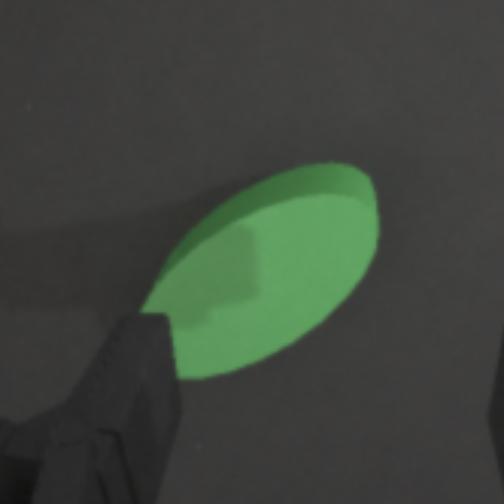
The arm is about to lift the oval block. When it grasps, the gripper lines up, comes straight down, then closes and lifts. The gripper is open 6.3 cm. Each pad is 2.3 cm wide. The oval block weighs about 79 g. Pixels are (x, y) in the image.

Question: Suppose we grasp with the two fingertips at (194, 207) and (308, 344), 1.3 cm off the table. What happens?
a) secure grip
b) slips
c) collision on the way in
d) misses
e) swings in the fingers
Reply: a
